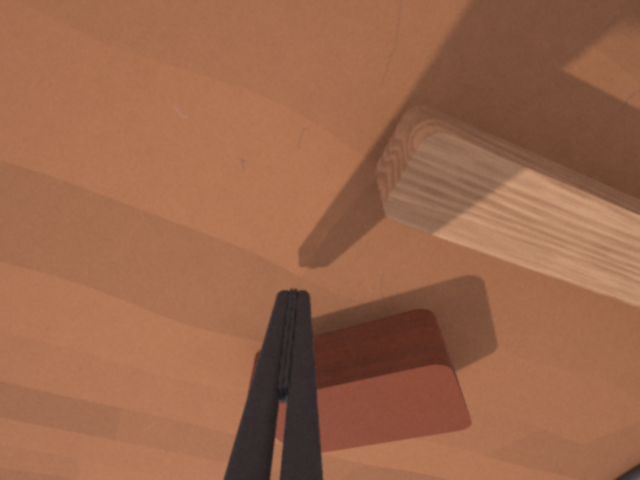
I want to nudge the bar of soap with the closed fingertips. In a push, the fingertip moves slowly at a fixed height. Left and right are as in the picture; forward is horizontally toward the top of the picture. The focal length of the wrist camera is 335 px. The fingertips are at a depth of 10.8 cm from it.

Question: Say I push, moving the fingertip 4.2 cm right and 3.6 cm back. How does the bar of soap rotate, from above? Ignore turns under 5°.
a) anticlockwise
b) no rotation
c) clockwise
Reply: c
